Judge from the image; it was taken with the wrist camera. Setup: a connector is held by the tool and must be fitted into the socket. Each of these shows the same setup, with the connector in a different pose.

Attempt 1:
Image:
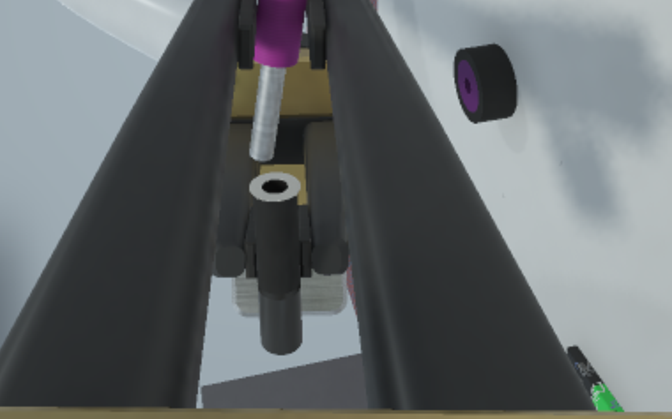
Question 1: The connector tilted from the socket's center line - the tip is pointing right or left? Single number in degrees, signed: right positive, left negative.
-9.4
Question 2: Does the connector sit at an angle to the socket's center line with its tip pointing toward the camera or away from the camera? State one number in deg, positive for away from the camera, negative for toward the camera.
0.0
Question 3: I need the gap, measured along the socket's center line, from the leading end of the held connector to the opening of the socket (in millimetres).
6 mm

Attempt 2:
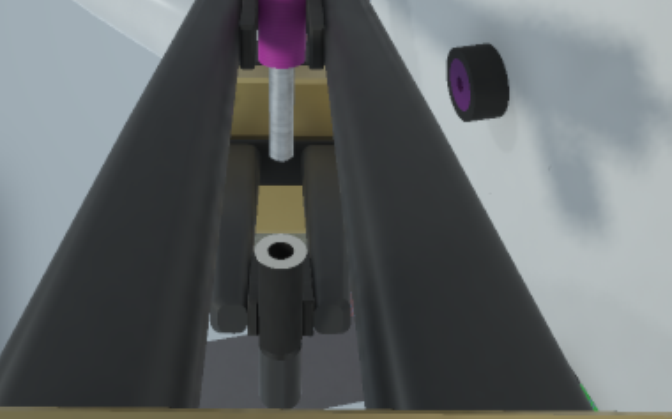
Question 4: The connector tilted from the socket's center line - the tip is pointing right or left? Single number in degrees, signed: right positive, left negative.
0.0
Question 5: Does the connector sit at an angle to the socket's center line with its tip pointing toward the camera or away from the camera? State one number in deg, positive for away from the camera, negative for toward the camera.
-1.1
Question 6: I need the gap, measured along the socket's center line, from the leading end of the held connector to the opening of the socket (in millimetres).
16 mm

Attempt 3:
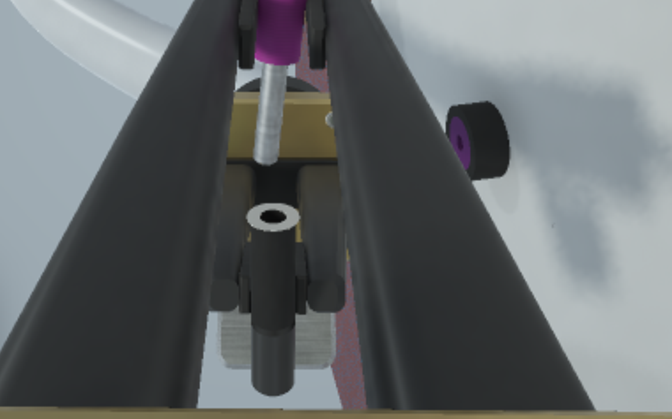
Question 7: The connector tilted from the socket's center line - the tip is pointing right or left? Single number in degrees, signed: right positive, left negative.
-5.6
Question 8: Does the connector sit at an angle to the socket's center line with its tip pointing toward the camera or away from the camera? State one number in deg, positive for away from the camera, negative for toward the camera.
0.0
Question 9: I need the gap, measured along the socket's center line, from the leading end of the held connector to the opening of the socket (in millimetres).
10 mm

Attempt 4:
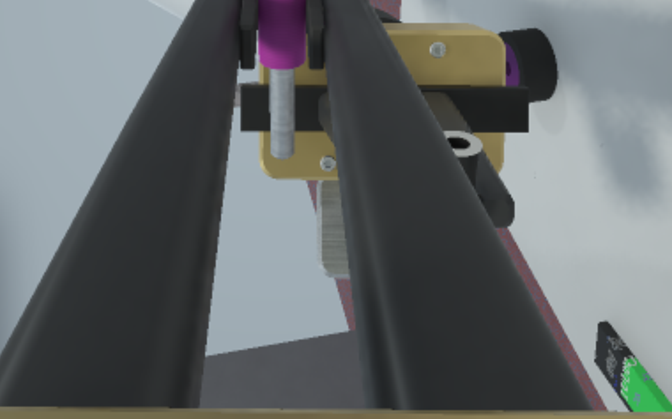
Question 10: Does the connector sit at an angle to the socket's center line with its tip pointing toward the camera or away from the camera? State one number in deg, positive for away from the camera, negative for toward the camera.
2.1
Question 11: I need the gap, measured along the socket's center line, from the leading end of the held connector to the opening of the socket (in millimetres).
4 mm

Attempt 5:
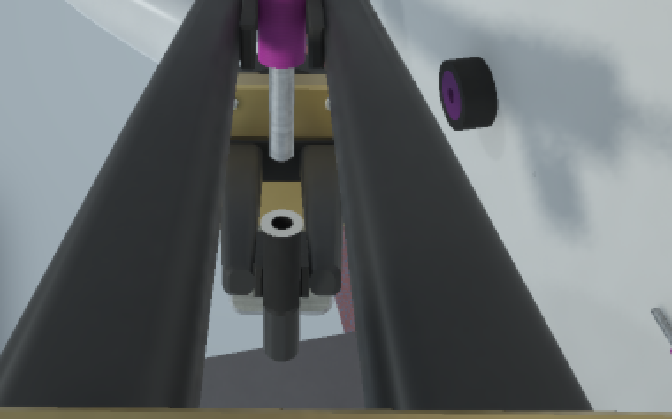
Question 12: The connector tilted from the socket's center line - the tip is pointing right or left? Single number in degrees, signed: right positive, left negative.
0.0
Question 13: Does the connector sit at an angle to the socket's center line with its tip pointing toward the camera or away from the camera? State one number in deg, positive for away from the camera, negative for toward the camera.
0.0
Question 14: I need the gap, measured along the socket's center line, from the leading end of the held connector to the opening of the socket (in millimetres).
28 mm

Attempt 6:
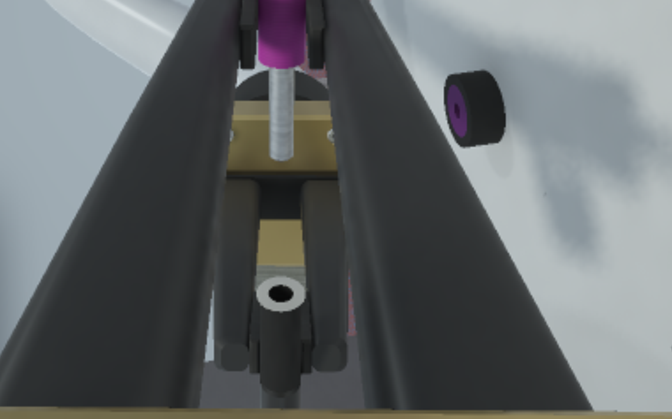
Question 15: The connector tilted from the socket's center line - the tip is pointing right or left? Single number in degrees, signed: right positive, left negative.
0.0
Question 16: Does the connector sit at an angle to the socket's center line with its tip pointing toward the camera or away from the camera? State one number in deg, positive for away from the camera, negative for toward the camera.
0.0
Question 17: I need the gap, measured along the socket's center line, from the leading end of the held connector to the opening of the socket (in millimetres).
28 mm

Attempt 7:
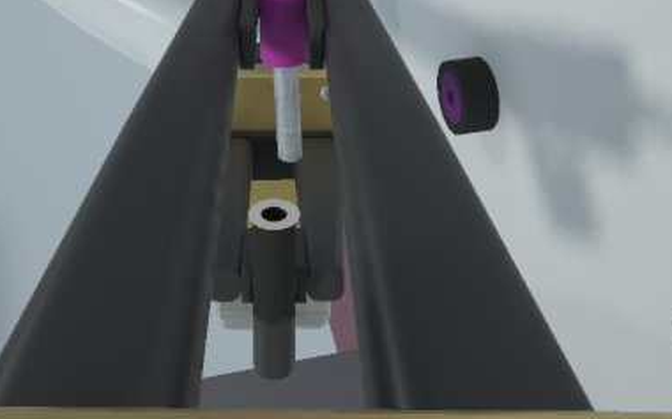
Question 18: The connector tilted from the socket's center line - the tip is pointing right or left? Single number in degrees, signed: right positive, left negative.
3.1
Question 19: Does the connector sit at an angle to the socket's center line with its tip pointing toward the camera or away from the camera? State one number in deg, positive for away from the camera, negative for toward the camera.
-0.1
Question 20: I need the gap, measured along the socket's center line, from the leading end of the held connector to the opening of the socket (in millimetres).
11 mm

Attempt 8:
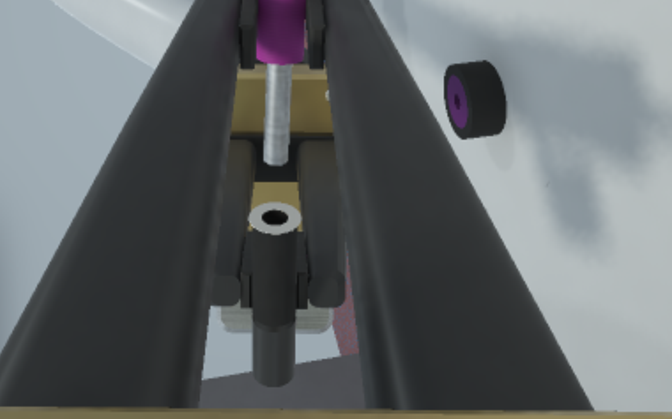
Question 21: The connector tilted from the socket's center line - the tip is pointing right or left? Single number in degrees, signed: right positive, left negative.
-1.6
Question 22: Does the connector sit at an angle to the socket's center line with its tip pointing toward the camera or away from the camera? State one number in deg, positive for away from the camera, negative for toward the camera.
-5.0
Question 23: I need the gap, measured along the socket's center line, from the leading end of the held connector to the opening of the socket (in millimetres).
10 mm
